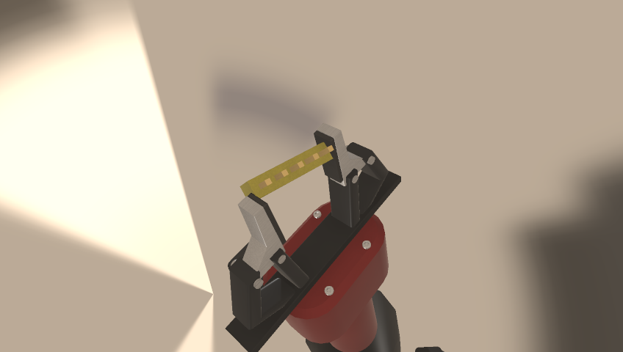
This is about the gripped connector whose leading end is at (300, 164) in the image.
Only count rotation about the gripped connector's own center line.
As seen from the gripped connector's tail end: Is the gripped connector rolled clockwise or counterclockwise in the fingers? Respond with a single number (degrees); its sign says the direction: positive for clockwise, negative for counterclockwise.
-15
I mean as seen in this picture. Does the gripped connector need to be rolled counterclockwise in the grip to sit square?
Yes
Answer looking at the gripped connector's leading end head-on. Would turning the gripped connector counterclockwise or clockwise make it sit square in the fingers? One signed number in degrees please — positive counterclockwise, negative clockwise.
15
